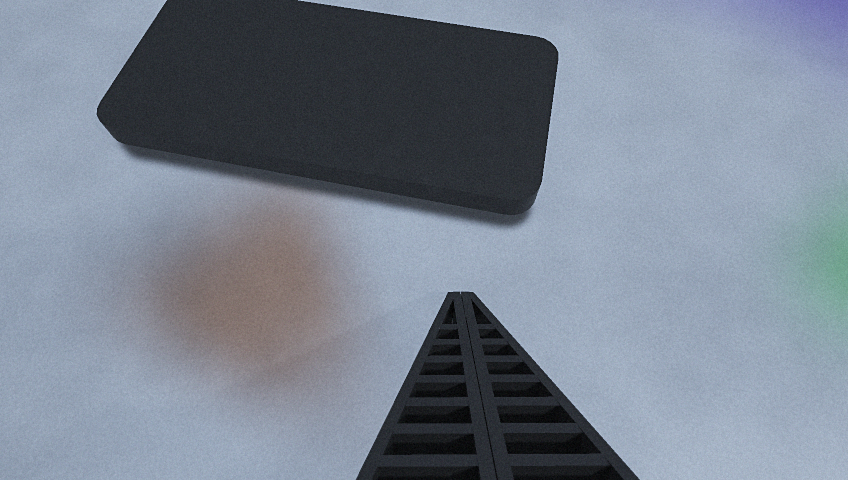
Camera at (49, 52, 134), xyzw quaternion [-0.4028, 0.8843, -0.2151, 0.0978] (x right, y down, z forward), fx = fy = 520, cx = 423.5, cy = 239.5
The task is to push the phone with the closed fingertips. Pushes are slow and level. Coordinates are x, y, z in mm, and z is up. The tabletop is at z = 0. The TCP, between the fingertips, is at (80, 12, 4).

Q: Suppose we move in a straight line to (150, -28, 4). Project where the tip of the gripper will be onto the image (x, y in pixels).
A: (407, 77)

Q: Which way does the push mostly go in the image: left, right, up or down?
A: up

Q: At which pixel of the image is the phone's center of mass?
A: (337, 88)

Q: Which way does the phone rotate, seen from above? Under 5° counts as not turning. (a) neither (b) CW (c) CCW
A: c

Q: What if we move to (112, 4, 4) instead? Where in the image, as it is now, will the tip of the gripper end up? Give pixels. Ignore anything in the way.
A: (404, 204)
